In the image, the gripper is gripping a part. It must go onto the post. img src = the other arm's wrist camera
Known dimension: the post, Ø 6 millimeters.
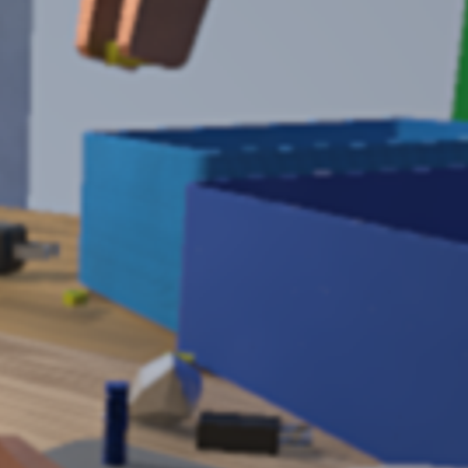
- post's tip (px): [117, 383]
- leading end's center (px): [131, 66]
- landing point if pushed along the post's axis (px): [117, 383]
